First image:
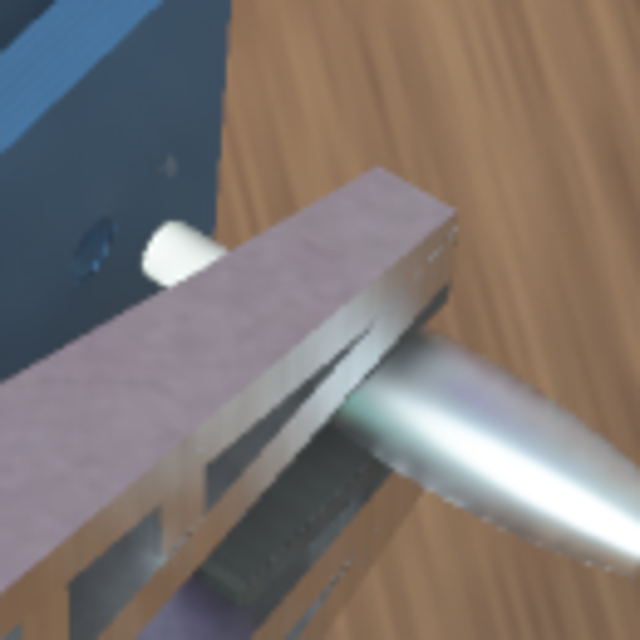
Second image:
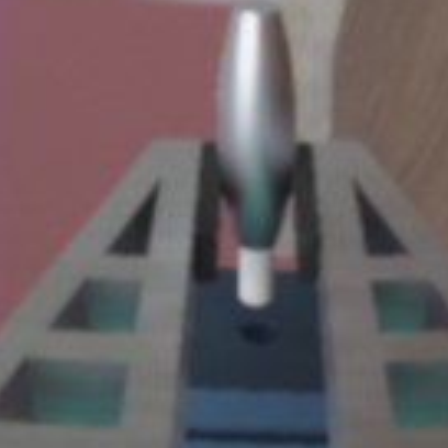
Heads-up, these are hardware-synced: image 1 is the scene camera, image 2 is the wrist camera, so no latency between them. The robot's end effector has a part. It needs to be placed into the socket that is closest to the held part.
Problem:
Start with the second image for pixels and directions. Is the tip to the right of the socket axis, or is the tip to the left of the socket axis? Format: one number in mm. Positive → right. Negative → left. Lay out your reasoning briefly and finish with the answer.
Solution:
Tip at (256, 295), socket at (259, 331)
Gap along the axis ≈ 3.1 mm
Pushed straight in, it lands at (255, 318)
Its miss has a component of 5.1 px left
Scale that way ≈ 9.46 px/mm
Offset = 5.1 / 9.46 = 0.5 mm
Final answer: -0.5
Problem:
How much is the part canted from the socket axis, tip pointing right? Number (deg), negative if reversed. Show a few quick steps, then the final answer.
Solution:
Tip at (256, 295)
30 mm back along its center line: (256, 38)
If it were straight, that would be at (273, 36)
The difference has a component of 16.0 px left
At about 10.5 px/mm, that's 16.0 / 10.5 = 1.5 mm
Its tail end leans asin(1.5 / 30) = 3° that way, so its tip points right
Final answer: +3
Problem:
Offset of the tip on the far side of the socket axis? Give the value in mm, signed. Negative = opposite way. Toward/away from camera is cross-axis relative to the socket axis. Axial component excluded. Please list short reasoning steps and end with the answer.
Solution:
The second image: tip at (256, 295), socket at (259, 331)
The first image: tip at (162, 247), socket at (91, 251)
Let g be the gap along the axis, d the offset away from the second image's camera, and s the offset to the right in the second image
s ≈ -0.5 mm
In the second image it looks 3.9 mm out along the axis: 0.81 g + 0.59 d = 3.9
In the first image it looks -2.2 mm across the axis (down is positive): -0.8 d + 0.59 s = -2.2
Solving: g = 3.1 mm, d = 2.4 mm
Final answer: +2.4
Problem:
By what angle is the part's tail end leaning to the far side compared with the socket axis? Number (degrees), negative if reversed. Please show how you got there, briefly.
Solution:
Tip at (256, 295)
30 mm back along its center line: (256, 38)
If it were straight, that would be at (273, 36)
The difference has a component of 3.3 px to the near side
At about 3.89 px/mm, that's 3.3 / 3.89 = 0.8 mm
Its tail end leans asin(0.8 / 30) = 2° that way, so its tip points to the far side
Final answer: -2
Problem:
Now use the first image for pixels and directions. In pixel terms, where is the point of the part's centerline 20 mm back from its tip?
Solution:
(453, 421)
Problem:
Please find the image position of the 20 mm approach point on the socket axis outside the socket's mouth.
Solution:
(384, 430)
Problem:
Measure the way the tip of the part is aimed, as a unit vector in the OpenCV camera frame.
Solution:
[-0.74, -0.43, 0.51]
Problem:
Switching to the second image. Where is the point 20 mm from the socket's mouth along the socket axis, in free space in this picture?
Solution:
(270, 168)
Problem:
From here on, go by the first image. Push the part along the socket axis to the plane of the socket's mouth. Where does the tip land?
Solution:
(117, 220)
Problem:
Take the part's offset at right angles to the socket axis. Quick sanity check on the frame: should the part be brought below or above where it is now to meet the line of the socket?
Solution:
Below
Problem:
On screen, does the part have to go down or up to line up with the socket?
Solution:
Down
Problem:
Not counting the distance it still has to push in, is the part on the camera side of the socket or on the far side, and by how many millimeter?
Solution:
On the far side, 1.0 mm.
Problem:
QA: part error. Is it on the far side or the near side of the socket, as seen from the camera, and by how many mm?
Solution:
Far side, 1.0 mm
